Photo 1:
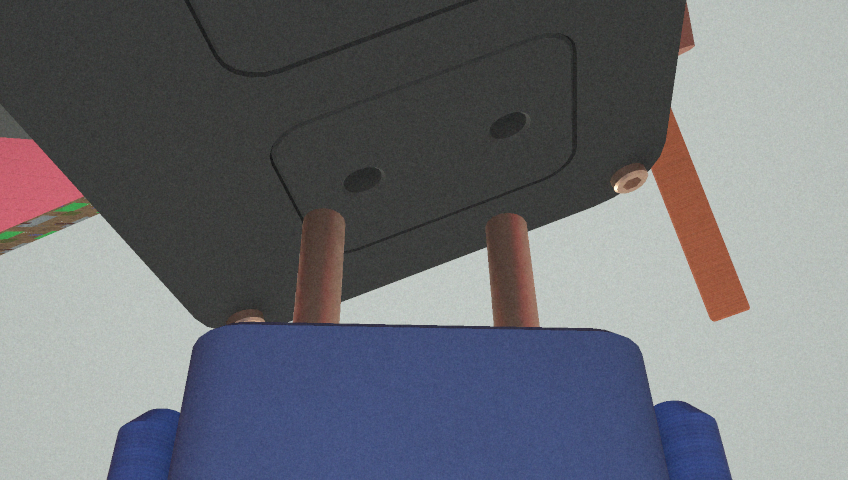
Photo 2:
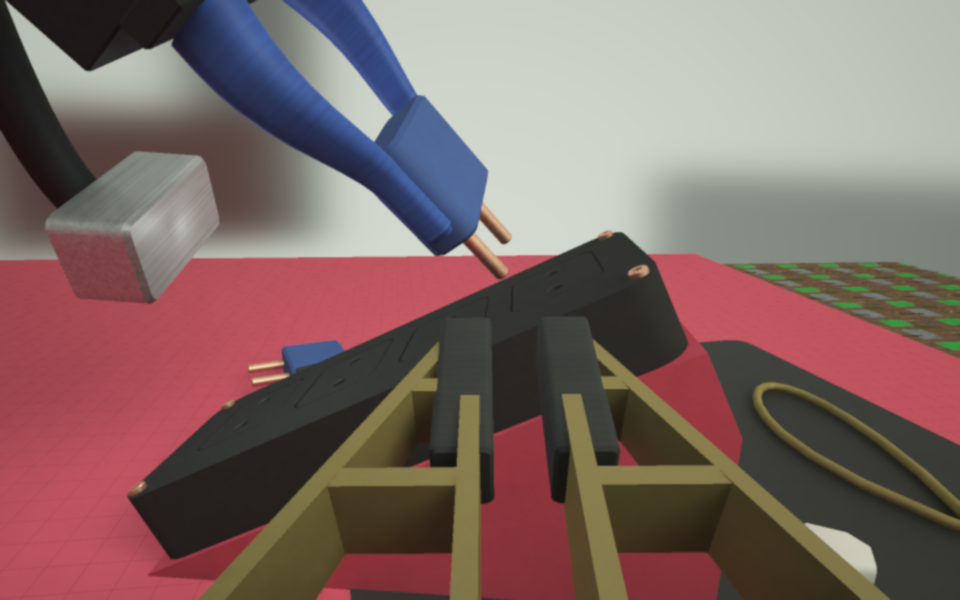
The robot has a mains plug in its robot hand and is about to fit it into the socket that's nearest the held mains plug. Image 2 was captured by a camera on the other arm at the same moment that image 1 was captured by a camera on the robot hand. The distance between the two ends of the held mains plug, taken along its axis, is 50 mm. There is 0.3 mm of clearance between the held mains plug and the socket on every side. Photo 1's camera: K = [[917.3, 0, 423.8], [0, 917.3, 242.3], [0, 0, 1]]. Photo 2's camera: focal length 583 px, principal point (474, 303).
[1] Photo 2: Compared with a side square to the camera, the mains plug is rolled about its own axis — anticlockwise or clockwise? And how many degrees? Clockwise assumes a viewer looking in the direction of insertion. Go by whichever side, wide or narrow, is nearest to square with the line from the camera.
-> 25 deg clockwise
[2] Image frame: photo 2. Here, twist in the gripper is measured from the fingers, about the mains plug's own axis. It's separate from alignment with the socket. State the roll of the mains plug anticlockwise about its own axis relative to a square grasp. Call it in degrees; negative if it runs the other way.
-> -3
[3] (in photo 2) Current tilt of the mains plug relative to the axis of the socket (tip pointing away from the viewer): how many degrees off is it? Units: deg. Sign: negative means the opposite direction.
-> 15
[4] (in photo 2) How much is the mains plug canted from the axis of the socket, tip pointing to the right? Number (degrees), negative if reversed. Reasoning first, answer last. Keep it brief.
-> Tip at (505, 257)
50 mm back along its center line: (389, 130)
If it were straight, that would be at (431, 100)
The difference has a component of 47.5 px to the left
At about 3.63 px/mm, that's 47.5 / 3.63 = 13.1 mm
Its back end leans asin(13.1 / 50) = 15° that way, so its tip points to the right
Answer: 15
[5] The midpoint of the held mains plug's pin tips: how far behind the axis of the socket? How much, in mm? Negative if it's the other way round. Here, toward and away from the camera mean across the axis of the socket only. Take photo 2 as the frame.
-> -5.1
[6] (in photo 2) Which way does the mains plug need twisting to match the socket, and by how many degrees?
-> Counterclockwise, 14°
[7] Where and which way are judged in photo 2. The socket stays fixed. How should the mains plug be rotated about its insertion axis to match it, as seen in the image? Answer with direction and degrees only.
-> counterclockwise 14 degrees
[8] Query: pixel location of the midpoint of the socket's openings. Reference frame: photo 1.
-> (436, 155)
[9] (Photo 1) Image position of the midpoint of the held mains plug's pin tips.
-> (415, 221)
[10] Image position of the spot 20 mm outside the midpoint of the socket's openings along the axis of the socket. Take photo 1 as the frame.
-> (495, 291)
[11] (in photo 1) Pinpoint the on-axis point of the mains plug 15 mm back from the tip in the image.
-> (417, 336)
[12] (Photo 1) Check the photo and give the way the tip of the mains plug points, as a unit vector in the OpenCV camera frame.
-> [-0.02, -0.73, 0.68]
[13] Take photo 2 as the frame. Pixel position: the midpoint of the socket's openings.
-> (553, 279)
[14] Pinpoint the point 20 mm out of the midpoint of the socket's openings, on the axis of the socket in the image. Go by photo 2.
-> (527, 222)
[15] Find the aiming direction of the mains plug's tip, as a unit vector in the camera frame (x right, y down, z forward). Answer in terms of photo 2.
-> [0.64, 0.64, 0.42]
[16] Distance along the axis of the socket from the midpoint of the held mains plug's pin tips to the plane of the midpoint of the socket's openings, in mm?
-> 13.9 mm
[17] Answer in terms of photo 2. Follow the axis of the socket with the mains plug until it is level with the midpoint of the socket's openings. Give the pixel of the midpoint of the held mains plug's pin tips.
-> (524, 297)
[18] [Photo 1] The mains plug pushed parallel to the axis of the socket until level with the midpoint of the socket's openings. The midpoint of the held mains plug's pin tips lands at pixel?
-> (376, 123)
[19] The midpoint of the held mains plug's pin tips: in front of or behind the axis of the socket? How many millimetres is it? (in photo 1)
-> 10.5 mm in front
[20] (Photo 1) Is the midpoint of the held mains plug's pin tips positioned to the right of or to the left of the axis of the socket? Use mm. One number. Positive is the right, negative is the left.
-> -5.1
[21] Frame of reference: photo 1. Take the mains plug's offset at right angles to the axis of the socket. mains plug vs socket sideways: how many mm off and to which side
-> 5.1 mm, left
